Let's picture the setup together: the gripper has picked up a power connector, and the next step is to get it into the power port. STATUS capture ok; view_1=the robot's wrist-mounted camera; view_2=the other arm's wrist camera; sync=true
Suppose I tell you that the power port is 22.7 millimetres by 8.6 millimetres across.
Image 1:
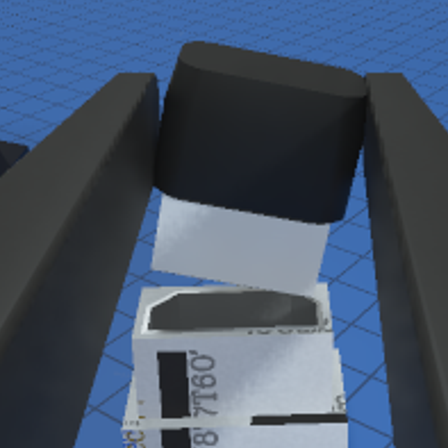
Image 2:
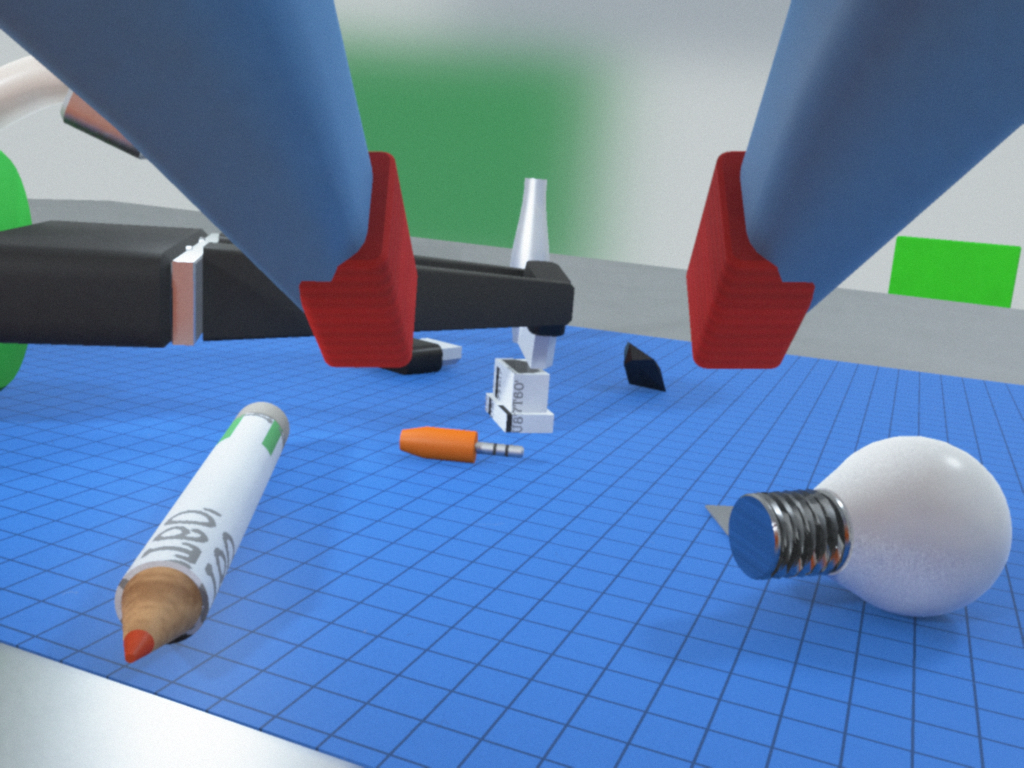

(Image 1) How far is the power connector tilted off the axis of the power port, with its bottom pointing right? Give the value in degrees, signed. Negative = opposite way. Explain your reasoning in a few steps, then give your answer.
Bottom at [234, 269]
30 mm back along its center line: [274, 69]
If it were straight, that would be at [226, 66]
The difference has a component of 47.4 px right
At about 7.86 px/mm, that's 47.4 / 7.86 = 6.0 mm
Its rear end leans asin(6.0 / 30) = 12° that way, so its bottom points left
So: -12

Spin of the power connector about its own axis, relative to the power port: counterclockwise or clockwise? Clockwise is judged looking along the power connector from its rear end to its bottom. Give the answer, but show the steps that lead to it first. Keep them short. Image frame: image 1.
Across its bottom, its midline runs from [155, 255] to [312, 283]
Matched to the power port, that would run from [154, 257] to [312, 281]
So it's rolled about 3° clockwise
So: Clockwise

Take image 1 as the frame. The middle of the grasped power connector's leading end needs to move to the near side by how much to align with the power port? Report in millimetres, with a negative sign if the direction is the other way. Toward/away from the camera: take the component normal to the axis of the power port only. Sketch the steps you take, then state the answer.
Image 1: bottom at [234, 269], power port at [233, 309]
Image 2: bottom at [535, 356], power port at [521, 366]
Let g be the gap along the axis, d the offset away from image 1's camera, and s the offset to the right in image 1
s ≈ 0.3 mm
In image 1 it looks 5.5 mm out along the axis: 0.83 g + 0.56 d = 5.5
In image 2 it looks 4.5 mm across the axis (right is positive): 0.95 d + 0.32 s = 4.5
Solving: g = 3.5 mm, d = 4.6 mm
So: 4.6

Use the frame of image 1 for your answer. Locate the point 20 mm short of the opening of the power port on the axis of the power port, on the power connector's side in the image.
[228, 178]

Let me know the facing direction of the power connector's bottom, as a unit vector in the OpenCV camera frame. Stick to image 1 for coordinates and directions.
[-0.20, 0.91, 0.37]

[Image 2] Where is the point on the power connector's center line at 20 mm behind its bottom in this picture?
[543, 301]

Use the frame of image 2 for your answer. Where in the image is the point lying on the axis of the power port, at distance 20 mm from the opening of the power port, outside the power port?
[525, 308]

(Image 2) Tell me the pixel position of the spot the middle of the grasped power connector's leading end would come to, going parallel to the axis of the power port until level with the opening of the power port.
[534, 366]

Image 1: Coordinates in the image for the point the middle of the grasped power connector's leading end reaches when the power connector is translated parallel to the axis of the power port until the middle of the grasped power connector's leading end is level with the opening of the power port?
[235, 290]

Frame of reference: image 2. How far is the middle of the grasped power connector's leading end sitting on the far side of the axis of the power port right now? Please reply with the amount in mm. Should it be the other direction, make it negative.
1.3

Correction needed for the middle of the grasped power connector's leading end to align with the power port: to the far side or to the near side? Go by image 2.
Near side
